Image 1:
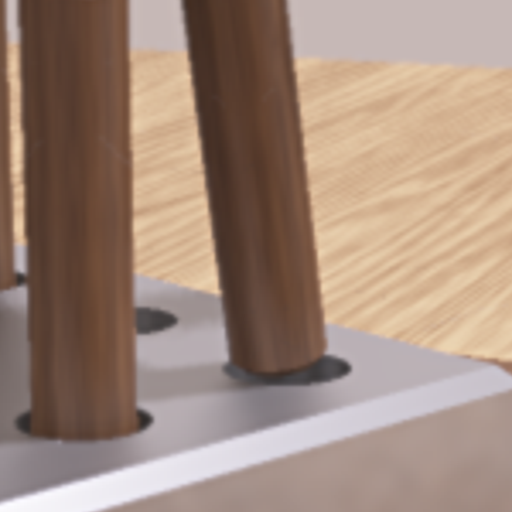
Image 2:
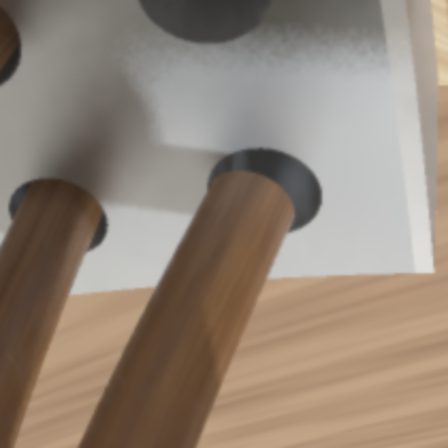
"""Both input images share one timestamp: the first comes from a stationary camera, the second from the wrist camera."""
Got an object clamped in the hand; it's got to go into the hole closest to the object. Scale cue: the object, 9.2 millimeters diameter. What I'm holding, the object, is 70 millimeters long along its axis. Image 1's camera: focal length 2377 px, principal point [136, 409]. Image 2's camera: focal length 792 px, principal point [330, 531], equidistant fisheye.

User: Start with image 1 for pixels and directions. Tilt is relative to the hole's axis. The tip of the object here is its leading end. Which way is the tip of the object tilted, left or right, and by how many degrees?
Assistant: Right, 6.4 degrees
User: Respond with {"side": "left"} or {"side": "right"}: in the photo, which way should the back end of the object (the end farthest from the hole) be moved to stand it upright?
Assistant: {"side": "right"}
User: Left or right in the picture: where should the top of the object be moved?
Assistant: Right
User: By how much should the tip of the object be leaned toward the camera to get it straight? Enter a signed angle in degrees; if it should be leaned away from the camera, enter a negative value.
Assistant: 8.1°
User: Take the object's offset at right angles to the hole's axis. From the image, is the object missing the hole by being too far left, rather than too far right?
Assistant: Yes
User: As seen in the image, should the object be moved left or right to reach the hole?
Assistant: Right
